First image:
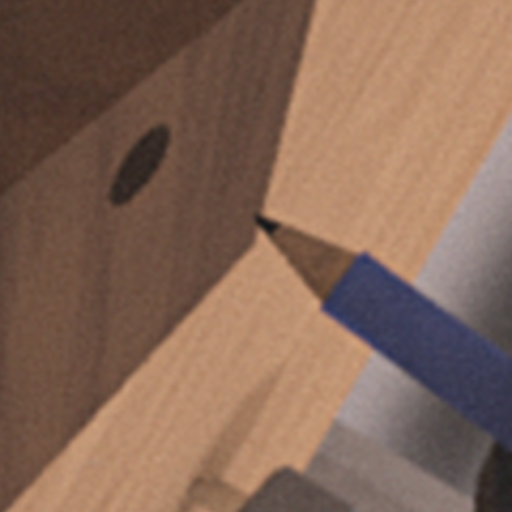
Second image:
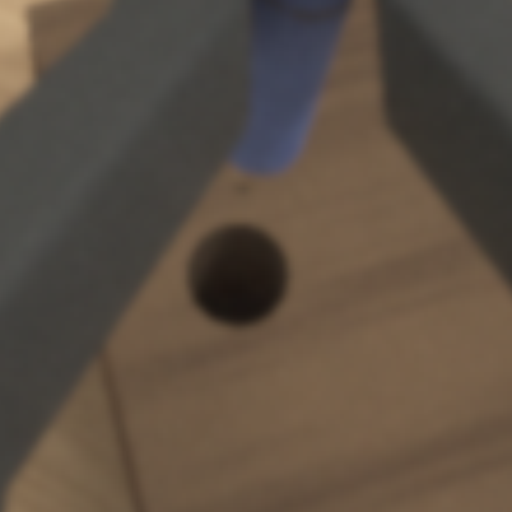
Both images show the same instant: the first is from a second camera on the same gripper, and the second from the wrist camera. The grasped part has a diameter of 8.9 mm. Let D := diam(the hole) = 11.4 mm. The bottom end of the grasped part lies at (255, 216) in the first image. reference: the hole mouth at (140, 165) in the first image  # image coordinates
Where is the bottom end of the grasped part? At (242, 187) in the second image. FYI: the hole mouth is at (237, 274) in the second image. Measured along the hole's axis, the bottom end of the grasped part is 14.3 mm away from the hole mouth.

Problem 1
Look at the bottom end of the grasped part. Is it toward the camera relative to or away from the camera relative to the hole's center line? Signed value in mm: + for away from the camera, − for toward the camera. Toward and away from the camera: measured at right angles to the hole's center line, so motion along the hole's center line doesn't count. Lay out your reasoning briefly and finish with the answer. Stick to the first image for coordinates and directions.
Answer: The first image: leading end at (255, 216), hole at (140, 165)
The second image: leading end at (242, 187), hole at (237, 274)
Let g be the gap along the axis, d the offset away from the first image's camera, and s the offset downward in the first image
s ≈ -1.7 mm
In the first image it looks 14.3 mm out along the axis: 0.94 g + 0.35 d = 14.3
In the second image it looks 8.3 mm out along the axis: 0.38 g + 0.79 d - 0.49 s = 8.3
Solving: g = 14.2 mm, d = 2.6 mm
=> 2.6
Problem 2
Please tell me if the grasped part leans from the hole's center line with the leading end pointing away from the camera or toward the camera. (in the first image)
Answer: Toward
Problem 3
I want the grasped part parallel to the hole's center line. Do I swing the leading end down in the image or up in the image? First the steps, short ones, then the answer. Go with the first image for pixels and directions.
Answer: Leading end at (255, 216)
30 mm back along its center line: (456, 363)
If it were straight, that would be at (469, 343)
The difference has a component of 24.6 px down in the image
At about 8.52 px/mm, that's 24.6 / 8.52 = 2.9 mm
Its back end leans asin(2.9 / 30) = 6° that way, so its leading end points up in the image
=> Down
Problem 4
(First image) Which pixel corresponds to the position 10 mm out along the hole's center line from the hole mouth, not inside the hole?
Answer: (211, 207)
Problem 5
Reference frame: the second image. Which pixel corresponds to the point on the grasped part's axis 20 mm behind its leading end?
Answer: (268, 100)
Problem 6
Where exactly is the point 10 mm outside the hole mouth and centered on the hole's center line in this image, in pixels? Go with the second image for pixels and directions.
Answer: (240, 235)
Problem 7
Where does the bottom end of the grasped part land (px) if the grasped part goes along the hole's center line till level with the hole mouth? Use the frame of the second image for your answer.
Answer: (238, 246)
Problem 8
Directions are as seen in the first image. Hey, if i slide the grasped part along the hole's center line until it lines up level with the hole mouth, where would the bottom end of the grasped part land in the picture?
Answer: (155, 157)
